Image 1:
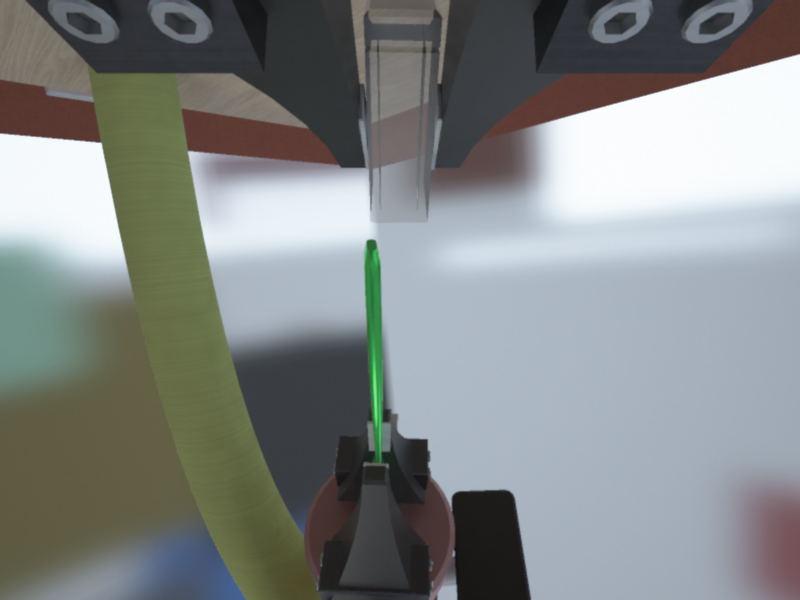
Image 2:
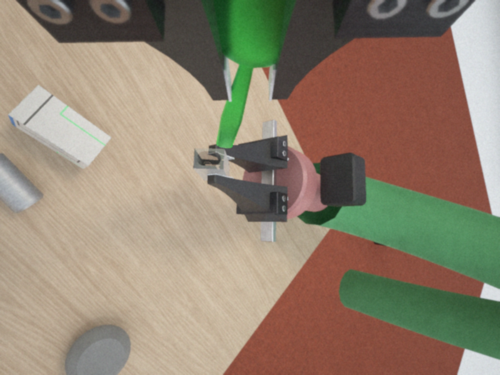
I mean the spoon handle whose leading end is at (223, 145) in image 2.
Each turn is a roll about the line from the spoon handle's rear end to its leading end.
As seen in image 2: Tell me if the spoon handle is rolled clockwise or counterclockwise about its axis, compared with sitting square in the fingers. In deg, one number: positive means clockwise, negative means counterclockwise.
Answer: 8
